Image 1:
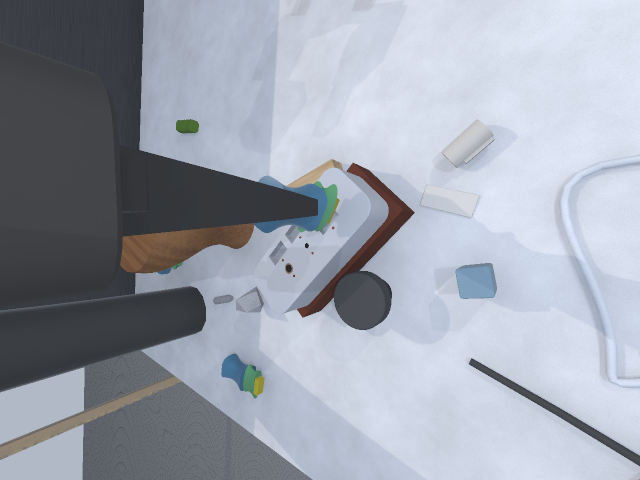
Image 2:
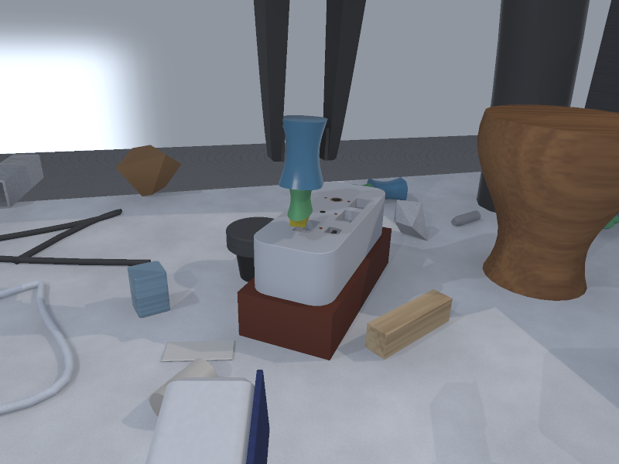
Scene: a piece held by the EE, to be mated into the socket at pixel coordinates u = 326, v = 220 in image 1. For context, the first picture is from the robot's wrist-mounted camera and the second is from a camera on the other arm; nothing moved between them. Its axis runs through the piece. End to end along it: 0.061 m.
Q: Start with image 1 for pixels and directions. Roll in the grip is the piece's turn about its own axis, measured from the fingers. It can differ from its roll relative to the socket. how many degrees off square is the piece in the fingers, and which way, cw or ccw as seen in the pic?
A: 27.6° cw
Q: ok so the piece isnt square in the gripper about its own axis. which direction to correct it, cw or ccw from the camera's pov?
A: ccw
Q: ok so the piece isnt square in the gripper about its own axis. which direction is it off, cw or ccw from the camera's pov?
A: cw
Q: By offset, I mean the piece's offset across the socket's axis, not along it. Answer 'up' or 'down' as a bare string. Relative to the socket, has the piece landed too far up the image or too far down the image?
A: up
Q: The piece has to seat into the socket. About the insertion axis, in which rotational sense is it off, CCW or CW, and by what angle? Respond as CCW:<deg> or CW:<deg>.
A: CCW:15.1
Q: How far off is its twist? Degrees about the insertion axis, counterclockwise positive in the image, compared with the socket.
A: +15.1
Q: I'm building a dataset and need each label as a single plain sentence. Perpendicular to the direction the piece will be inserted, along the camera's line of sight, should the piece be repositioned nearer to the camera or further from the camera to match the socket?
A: It should be repositioned further from the camera.
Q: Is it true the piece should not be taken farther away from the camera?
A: No
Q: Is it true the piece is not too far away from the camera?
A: Yes
